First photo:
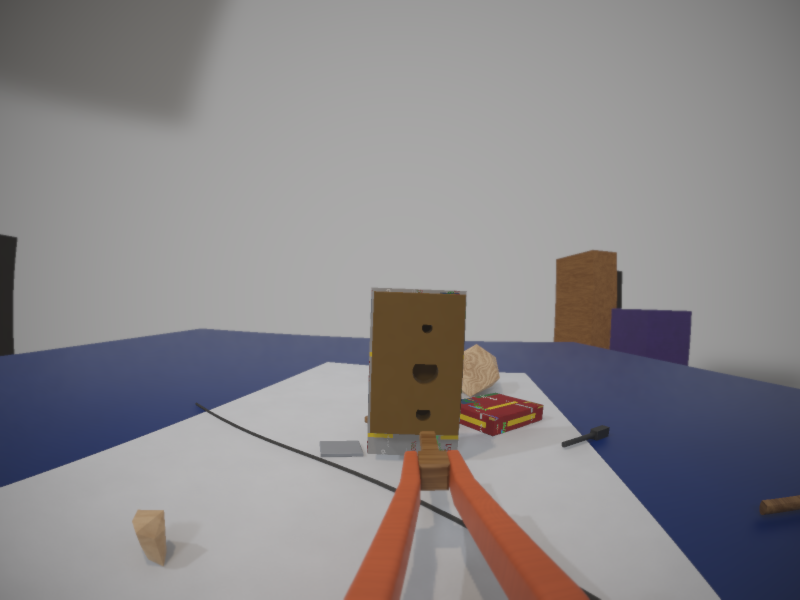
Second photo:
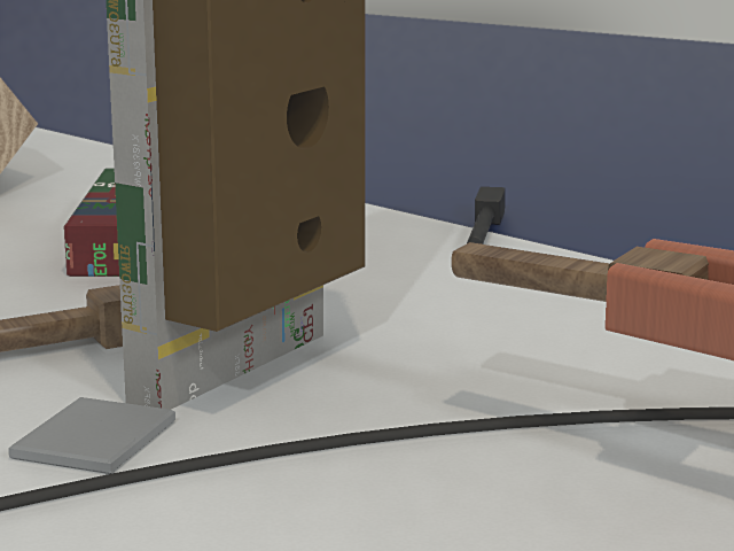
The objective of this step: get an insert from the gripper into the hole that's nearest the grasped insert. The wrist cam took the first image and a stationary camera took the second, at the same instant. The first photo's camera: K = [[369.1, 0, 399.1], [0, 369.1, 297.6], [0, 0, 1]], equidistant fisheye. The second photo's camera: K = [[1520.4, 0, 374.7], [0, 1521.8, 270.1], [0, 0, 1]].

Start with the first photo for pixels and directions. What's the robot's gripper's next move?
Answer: Twist the insert 2 degrees clockwise, as seen from its back end. Then guide it straight in.
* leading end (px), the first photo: [427, 435]
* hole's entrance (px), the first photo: [423, 414]
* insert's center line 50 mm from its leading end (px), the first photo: [433, 476]
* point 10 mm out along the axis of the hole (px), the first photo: [424, 419]
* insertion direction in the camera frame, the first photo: [0.01, 0.01, 1.00]
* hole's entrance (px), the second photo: [309, 231]
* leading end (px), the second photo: [461, 257]
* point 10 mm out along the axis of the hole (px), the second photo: [346, 238]
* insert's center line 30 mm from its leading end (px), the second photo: [592, 278]
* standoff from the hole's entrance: 38.9 mm
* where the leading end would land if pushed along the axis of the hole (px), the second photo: [309, 230]
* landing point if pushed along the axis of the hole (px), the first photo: [423, 413]
